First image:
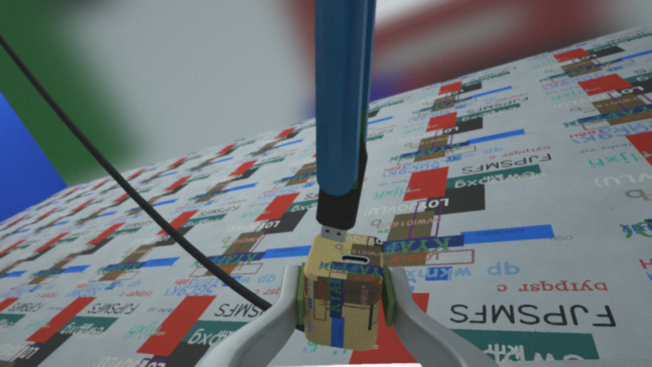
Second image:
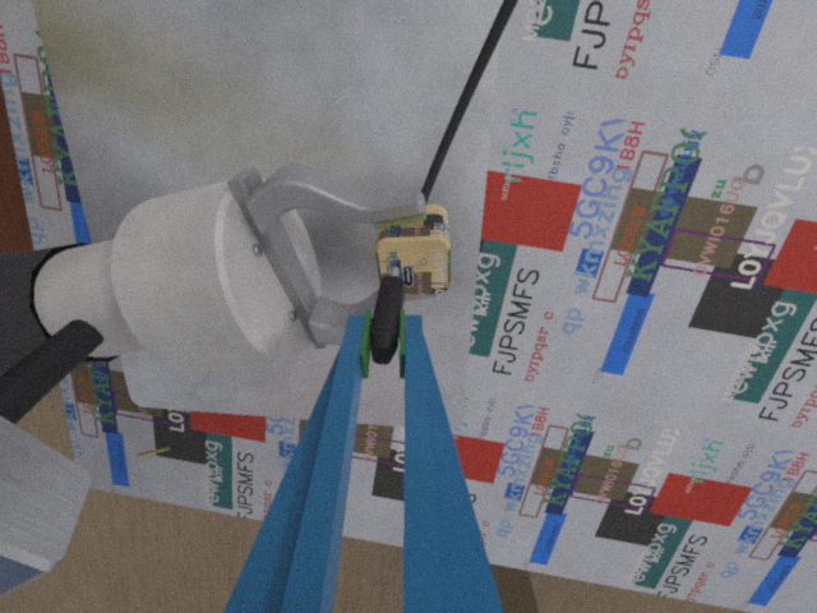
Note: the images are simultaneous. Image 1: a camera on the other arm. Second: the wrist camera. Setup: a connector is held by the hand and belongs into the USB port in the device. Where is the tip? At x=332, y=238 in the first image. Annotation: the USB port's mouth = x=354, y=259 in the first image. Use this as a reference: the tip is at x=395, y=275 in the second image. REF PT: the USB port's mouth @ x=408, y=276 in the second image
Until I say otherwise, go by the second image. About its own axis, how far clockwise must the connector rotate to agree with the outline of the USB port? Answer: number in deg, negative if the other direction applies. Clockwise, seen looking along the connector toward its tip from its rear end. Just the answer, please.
-5
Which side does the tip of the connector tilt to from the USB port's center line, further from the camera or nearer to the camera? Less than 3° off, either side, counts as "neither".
nearer
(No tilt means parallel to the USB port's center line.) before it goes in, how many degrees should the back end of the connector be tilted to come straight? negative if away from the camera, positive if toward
+7°
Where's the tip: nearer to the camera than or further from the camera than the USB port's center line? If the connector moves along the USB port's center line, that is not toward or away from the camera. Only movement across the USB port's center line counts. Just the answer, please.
nearer
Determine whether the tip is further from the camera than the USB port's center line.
no
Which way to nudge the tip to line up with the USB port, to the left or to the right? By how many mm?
4.8 mm right
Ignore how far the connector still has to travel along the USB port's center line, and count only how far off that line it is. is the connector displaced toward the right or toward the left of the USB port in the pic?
toward the left
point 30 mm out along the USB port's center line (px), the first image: x=359, y=179
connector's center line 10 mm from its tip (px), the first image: x=336, y=212
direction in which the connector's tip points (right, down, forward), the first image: [-0.11, 0.85, 0.51]
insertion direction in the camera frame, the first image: [-0.01, 0.89, 0.45]
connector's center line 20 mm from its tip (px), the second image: x=388, y=316
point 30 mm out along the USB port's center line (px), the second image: x=404, y=327
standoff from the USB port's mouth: 10.1 mm
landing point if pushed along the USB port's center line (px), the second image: x=397, y=260
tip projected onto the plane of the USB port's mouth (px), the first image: x=332, y=263
